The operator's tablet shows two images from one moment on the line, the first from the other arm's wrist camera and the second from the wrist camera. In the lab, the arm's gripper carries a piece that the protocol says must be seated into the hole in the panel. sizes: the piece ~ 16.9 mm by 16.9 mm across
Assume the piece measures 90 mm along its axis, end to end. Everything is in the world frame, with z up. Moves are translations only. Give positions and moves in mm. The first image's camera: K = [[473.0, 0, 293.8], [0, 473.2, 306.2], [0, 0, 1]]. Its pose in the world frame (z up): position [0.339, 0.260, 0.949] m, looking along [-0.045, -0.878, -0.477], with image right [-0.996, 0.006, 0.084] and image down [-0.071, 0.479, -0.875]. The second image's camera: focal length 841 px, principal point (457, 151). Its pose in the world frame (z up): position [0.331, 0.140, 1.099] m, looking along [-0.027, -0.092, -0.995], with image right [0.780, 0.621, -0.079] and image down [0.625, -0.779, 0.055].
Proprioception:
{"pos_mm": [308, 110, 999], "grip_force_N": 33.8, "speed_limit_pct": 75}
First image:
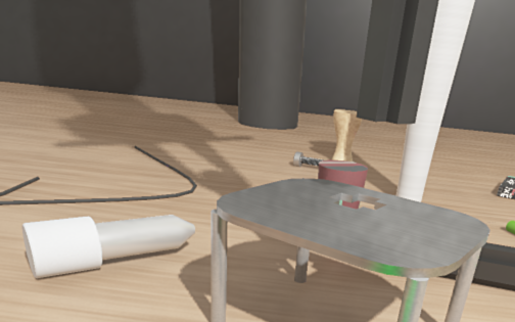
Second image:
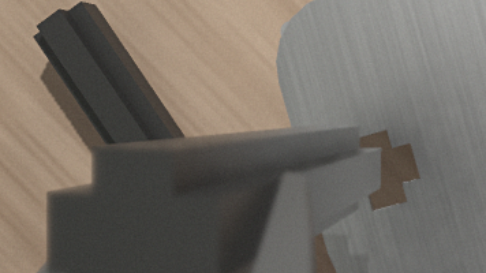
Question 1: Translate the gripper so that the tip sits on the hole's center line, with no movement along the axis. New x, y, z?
[313, 110, 999]
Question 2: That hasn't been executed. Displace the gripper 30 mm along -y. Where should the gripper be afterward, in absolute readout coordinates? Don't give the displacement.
[308, 80, 999]
